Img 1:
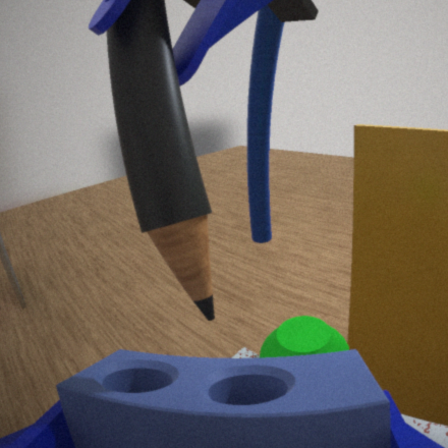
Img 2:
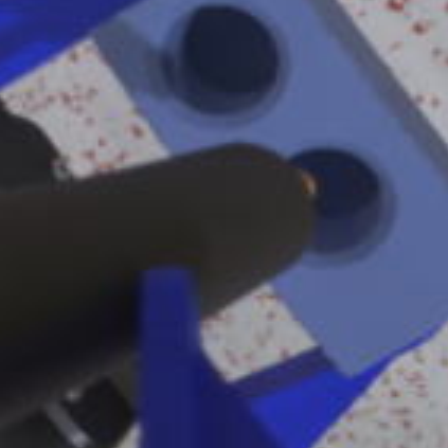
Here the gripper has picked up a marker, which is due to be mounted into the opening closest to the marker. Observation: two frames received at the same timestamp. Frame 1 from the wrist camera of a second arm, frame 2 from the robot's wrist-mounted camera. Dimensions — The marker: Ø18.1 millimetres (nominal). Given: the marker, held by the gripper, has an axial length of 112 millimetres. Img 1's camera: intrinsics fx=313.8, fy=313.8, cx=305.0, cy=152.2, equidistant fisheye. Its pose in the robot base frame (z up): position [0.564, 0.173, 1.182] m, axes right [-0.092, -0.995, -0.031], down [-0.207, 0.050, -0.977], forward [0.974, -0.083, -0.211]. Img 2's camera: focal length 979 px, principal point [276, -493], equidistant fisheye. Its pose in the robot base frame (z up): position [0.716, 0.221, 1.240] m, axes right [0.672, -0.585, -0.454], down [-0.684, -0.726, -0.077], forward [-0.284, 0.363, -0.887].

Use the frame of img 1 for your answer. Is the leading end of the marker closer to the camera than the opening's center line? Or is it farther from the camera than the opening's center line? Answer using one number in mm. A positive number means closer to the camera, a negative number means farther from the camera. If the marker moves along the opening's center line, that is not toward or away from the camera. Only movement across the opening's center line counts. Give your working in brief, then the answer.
Img 1: leading end at [211, 319], opening at [246, 382]
Img 2: leading end at [310, 181], opening at [322, 205]
Let g be the gap along the axis, d the offset away from img 1's camera, and s the offset to the right in img 1
s ≈ -6.5 mm
In img 1 it looks 16.5 mm out along the axis: 0.9 g + 0.43 d + 0.02 s = 16.5
In img 2 it looks -3.2 mm out along the axis: 0.31 g - 0.8 d + 0.51 s = -3.2
Solving: g = 15.6 mm, d = 5.9 mm
=> -5.9
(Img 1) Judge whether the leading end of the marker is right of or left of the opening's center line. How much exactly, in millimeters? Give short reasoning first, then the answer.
Leading end at [211, 319], opening at [246, 382]
Gap along the axis ≈ 15.6 mm
Pushed straight in, it lands at [218, 375]
Its miss has a component of 26.6 px left
Scale that way ≈ 4.08 px/mm
Offset = 26.6 / 4.08 = 6.5 mm
=> 6.5 mm left
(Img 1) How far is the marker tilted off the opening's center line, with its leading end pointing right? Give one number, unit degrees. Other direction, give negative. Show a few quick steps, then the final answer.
Leading end at [211, 319]
50 mm back along its center line: [152, 124]
If it were straight, that would be at [203, 124]
The difference has a component of 49.0 px left
At about 3.78 px/mm, that's 49.0 / 3.78 = 13.0 mm
Its rear end leans asin(13.0 / 50) = 15° that way, so its leading end points right
=> 15
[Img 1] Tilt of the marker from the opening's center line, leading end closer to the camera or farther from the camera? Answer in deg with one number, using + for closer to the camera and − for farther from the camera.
-5
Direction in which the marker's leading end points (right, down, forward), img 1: [0.30, 0.95, -0.10]
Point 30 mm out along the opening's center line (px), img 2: [309, 269]
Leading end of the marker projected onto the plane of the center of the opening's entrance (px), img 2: [317, 155]
